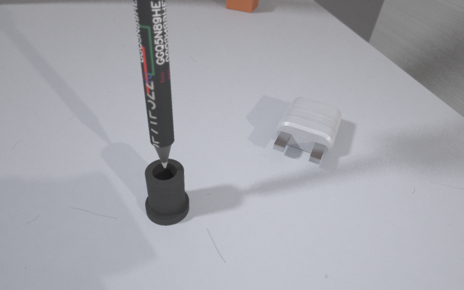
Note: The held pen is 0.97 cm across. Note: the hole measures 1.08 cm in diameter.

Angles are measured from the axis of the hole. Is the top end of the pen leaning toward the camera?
No
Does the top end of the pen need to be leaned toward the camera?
Yes
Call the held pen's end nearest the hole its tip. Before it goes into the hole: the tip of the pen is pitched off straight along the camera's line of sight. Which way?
Toward the lens
